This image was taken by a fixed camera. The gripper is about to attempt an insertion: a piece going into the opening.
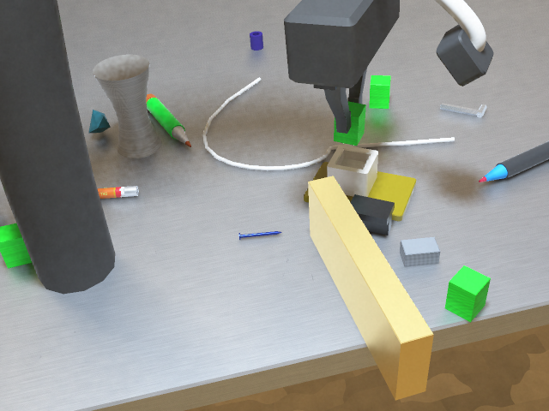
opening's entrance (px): (353, 158)
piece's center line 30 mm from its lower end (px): (350, 110)
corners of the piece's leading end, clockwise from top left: (341, 129), (363, 133), (356, 145), (334, 141)
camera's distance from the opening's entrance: 62.6 cm
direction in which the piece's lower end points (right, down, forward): [0.03, 0.76, 0.65]
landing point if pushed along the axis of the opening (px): (348, 157)
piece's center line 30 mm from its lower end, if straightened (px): (349, 109)
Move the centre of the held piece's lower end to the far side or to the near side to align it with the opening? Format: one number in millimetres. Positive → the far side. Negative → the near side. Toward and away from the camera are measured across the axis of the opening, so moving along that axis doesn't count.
-1.2
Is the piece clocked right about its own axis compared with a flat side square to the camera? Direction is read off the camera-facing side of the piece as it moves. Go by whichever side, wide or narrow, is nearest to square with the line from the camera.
no
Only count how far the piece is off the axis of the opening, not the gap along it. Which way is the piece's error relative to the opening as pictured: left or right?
Left
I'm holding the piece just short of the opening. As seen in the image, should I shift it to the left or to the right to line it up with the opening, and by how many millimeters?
To the right, 4.1 mm
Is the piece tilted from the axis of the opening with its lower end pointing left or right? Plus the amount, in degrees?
left, 2.0 degrees
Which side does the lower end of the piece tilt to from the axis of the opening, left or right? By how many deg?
left, 2.0 degrees
